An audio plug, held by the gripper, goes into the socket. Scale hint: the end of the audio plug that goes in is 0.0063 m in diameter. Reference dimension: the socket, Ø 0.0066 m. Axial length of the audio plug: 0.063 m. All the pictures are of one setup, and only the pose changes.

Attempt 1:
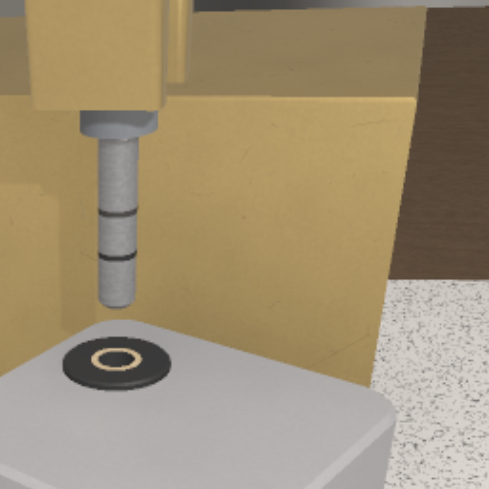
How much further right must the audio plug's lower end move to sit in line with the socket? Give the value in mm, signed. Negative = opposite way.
0.0

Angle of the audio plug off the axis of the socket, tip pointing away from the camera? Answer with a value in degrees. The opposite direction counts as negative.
0

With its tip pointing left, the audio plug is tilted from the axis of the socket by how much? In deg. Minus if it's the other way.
0

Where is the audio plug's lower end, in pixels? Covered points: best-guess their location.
(116, 304)

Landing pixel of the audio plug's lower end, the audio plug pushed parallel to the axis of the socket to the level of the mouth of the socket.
(116, 359)

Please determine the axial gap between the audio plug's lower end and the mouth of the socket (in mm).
10.7 mm

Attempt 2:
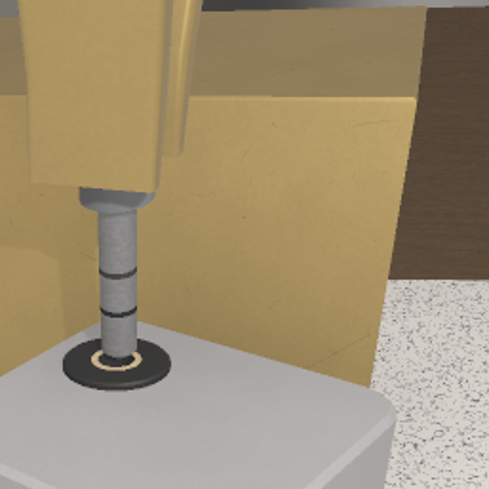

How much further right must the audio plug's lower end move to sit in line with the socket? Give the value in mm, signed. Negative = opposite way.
-0.6

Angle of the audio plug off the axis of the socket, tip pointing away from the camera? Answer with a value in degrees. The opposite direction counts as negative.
+6

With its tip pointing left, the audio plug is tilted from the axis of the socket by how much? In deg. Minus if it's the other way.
-1

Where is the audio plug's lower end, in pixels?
(119, 351)

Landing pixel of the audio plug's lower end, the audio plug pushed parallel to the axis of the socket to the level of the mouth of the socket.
(119, 353)

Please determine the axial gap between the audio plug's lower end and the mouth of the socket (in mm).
0.4 mm

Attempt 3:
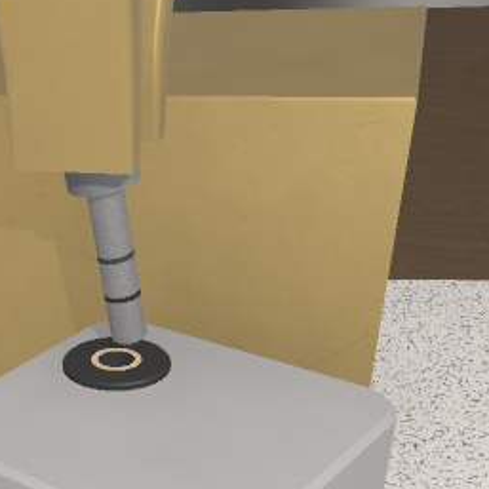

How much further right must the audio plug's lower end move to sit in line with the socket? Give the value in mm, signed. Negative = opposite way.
-2.4

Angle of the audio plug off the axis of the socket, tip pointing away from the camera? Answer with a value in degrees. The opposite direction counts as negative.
+3

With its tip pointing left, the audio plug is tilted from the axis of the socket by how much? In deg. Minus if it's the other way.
-9

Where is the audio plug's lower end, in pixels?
(130, 339)

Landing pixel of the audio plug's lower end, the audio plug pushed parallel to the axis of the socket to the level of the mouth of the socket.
(129, 347)

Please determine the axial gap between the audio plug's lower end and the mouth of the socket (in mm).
1.6 mm

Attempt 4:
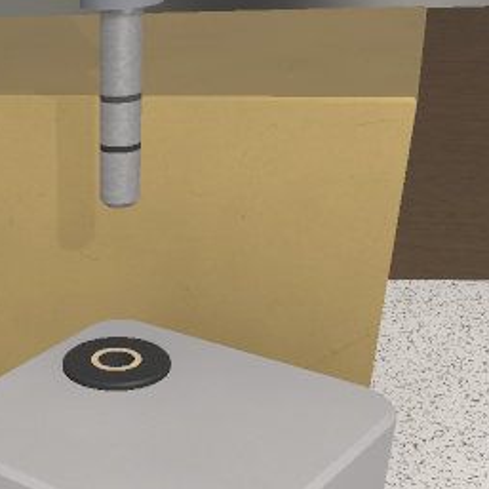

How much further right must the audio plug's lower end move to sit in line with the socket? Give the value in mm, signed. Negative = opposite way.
-0.3

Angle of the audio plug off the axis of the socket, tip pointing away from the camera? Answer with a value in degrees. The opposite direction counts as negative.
-1

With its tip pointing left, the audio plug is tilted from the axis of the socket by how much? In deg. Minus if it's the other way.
0

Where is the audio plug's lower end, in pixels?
(119, 204)

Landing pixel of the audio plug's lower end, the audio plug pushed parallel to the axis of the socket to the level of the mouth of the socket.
(117, 363)

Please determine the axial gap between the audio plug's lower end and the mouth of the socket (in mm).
29.1 mm

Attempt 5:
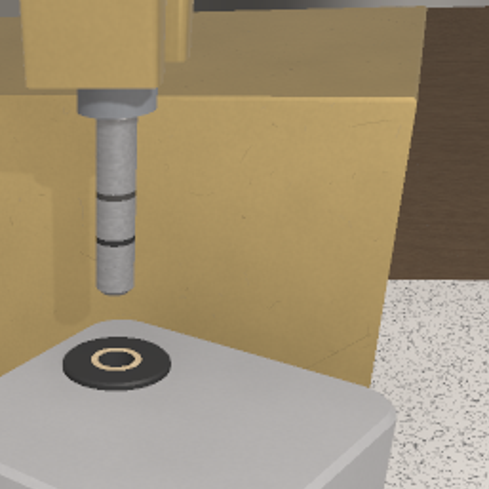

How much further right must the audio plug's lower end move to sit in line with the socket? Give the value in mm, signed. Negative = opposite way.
+0.3

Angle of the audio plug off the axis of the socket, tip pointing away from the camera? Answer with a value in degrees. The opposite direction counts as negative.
0

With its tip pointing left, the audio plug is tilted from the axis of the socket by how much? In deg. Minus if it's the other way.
0

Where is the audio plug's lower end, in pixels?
(115, 290)

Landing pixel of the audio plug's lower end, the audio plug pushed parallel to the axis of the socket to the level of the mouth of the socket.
(114, 367)

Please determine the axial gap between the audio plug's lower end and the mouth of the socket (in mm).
14.5 mm

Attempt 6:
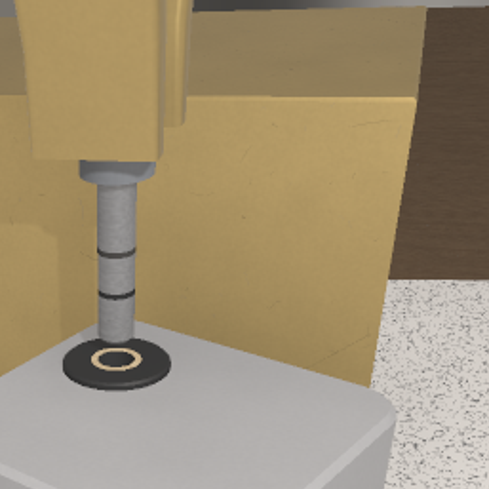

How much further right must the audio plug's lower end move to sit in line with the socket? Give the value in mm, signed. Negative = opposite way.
+0.1

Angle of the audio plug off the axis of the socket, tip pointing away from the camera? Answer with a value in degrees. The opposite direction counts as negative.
+2

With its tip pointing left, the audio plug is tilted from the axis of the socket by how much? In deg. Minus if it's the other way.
0

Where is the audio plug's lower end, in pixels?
(116, 338)

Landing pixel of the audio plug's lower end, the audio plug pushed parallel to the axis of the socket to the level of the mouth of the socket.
(115, 358)

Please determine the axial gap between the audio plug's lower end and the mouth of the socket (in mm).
4.0 mm

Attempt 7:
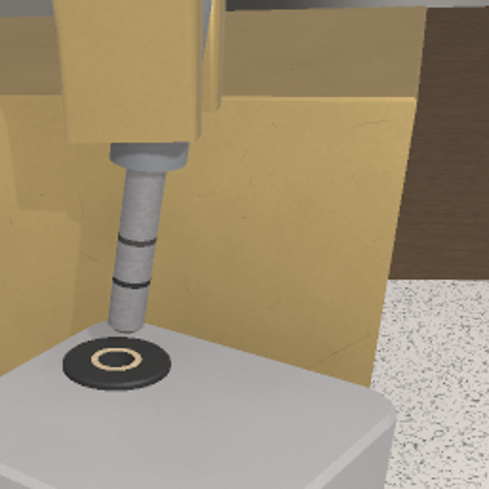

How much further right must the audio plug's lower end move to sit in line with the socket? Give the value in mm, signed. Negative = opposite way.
-1.5

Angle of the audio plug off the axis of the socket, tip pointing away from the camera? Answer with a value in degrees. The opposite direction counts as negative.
+2

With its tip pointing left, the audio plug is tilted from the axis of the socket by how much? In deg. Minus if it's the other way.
+6

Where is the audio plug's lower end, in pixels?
(125, 327)

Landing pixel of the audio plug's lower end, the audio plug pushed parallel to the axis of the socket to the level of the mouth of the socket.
(124, 359)

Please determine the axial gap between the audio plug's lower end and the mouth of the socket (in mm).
6.3 mm

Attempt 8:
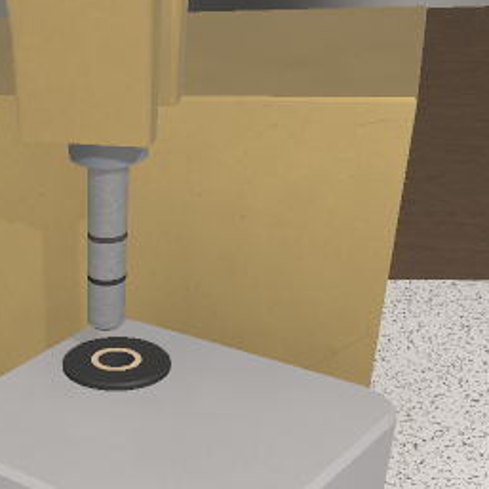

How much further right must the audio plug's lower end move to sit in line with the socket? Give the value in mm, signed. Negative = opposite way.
+1.8

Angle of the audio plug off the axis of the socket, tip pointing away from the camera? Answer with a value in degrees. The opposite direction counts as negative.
+5

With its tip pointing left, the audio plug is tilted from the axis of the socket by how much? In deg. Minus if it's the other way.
+1

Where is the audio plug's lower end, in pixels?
(105, 324)

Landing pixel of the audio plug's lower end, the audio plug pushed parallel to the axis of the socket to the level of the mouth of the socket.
(105, 369)

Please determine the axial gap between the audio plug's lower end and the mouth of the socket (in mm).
8.6 mm
